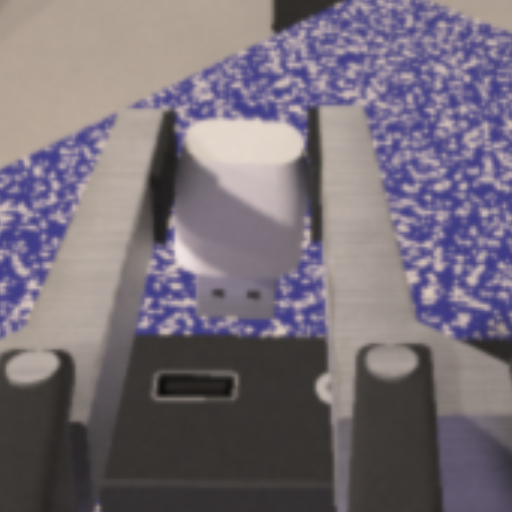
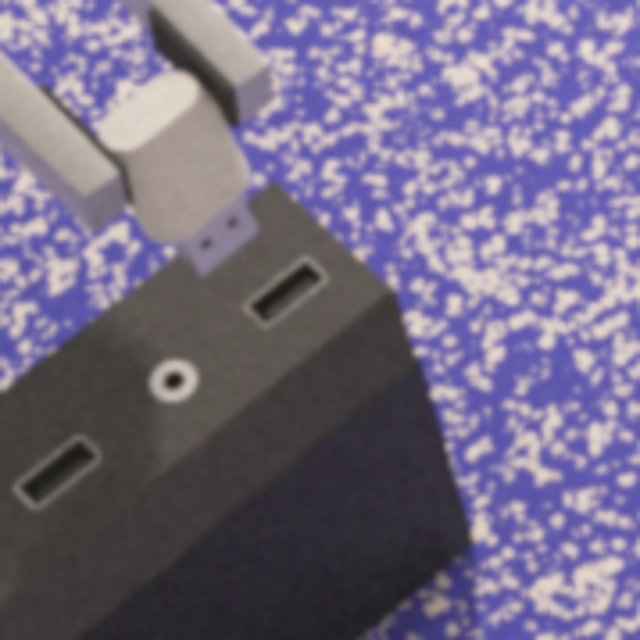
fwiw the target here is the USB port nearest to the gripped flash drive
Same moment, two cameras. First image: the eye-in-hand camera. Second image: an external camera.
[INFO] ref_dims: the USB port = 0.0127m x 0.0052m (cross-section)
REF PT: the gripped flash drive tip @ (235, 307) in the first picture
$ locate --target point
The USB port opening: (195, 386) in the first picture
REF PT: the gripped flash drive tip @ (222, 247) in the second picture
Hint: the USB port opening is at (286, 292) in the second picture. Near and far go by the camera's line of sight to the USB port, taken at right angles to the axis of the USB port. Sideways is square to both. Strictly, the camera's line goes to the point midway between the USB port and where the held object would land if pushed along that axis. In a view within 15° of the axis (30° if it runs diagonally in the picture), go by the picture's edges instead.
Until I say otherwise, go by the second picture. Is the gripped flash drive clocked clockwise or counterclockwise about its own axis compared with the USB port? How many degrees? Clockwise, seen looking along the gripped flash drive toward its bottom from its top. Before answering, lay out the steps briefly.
Across its bottom, its midline runs from (193, 271) to (252, 223)
Matched to the USB port, that would run from (193, 271) to (252, 223)
So it's rolled about 0°
Final answer: 0 degrees
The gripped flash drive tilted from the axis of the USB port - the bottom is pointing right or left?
right
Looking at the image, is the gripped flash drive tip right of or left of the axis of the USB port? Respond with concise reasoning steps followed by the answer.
Bottom at (222, 247), USB port at (286, 292)
Gap along the axis ≈ 18.5 mm
Pushed straight in, it lands at (246, 308)
Its miss has a component of 43.0 px left
Scale that way ≈ 6.27 px/mm
Offset = 43.0 / 6.27 = 6.9 mm
Final answer: left
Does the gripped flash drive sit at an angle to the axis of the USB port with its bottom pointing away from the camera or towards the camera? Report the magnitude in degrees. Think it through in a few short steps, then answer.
If it were straight, the gripped flash drive would be seen about 35° from end-on
It's seen about 42° from end-on
Its top leans 42 - 35 = 7° away from the camera, so its bottom points towards the camera
Final answer: towards, 7 degrees
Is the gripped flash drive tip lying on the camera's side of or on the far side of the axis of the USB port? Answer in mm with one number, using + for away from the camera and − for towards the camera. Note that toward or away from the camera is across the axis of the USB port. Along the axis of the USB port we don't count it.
-0.5
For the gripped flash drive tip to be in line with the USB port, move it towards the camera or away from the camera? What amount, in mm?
away, 0.5 mm
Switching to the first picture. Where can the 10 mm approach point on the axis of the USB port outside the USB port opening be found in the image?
(194, 339)
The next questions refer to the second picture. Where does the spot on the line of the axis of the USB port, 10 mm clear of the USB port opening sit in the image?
(274, 259)
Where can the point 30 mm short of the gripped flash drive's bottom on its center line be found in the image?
(157, 128)
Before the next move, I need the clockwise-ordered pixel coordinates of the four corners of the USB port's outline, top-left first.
(245, 306), (305, 259), (326, 278), (266, 325)
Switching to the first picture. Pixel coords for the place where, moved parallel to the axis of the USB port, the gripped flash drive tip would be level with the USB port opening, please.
(234, 396)
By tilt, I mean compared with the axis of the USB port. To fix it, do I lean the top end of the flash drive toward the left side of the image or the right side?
Left side
